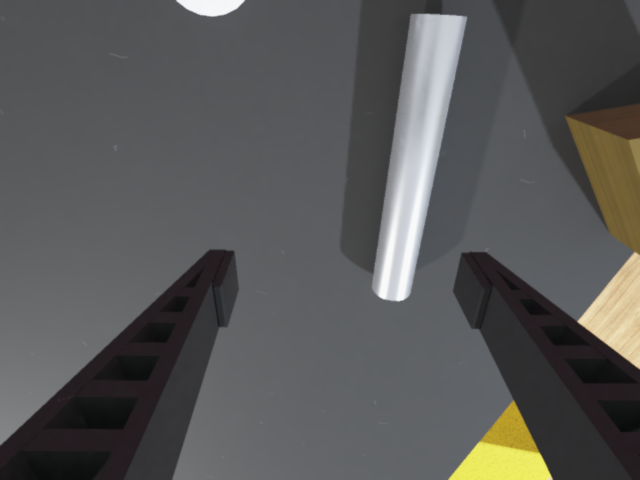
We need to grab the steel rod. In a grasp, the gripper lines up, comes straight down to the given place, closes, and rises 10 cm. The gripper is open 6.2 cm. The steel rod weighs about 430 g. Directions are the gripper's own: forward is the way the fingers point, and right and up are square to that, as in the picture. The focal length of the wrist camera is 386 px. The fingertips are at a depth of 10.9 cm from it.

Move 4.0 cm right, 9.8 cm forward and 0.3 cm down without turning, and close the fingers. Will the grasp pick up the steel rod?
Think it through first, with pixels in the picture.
Open fingertips: (351, 168) and (473, 169)
Their height above the table: 0.7 cm
Way in: clear.
The fingers overlap it by 1.6 cm from their tips.
Width at the pads: 2.2 cm
Once gripped, the pads press on it head-on.
Weight: about 430 g
Center of mass: (410, 176), 0.2 cm horizontally from the middle of where it's gripped
The pads can hold that.
Answer: Yes.

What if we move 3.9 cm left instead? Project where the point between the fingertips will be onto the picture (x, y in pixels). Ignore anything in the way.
(210, 269)

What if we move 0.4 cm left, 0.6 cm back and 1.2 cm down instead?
(331, 318)

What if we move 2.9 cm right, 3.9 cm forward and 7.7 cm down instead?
(395, 361)
